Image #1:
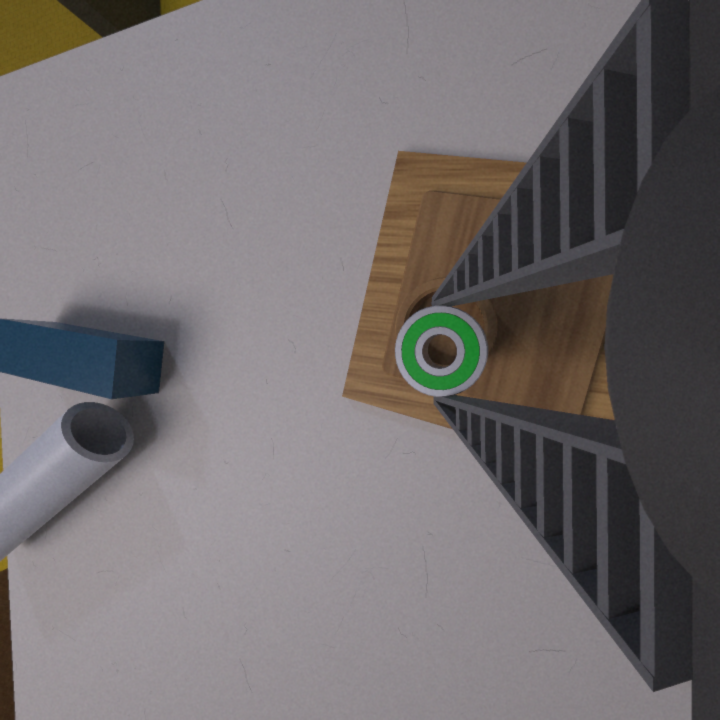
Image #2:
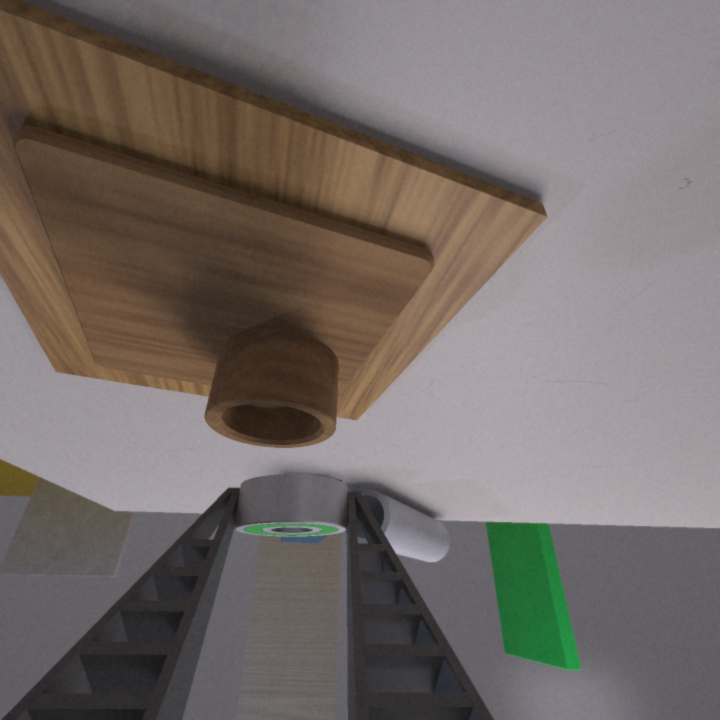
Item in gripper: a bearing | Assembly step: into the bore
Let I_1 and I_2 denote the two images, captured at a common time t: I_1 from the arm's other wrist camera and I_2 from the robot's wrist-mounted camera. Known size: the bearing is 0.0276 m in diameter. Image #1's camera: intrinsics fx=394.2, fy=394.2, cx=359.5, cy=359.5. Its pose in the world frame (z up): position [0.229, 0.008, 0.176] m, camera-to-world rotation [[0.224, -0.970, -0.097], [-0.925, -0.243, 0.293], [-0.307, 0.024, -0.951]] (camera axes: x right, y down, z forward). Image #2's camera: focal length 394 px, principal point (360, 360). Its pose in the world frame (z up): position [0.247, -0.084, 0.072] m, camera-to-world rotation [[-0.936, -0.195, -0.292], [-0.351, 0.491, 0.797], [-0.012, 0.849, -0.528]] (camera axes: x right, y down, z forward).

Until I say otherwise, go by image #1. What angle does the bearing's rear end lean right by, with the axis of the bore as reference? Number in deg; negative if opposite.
-2
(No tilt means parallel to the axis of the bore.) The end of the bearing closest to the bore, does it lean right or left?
It leans right.
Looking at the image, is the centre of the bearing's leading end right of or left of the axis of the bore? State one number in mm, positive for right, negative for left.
1.7
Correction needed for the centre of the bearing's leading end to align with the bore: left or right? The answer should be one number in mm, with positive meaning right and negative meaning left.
-1.7
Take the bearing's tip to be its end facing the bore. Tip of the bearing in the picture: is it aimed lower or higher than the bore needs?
higher
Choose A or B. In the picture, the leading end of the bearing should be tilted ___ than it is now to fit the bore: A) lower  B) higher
A
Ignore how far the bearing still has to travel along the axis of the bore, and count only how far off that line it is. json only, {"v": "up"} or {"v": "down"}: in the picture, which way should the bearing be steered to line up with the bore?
{"v": "up"}
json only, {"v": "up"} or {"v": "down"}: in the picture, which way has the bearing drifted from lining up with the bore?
{"v": "down"}
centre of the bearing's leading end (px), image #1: (443, 350)
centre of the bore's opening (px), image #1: (444, 327)
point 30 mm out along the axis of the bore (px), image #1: (433, 322)
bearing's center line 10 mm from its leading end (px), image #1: (439, 351)
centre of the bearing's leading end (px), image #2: (294, 487)
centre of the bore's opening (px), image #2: (271, 426)
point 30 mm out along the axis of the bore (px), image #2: (255, 540)
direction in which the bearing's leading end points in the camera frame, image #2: [-0.02, -0.86, 0.50]
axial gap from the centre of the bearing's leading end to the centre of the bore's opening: 17.2 mm
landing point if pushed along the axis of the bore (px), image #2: (300, 426)
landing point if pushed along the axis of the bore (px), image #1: (448, 350)
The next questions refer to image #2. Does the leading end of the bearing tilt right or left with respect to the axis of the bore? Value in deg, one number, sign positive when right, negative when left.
-2
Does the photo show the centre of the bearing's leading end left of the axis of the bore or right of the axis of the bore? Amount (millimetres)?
right, 8.2 mm
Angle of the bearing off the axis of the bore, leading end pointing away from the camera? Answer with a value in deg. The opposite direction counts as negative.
-1
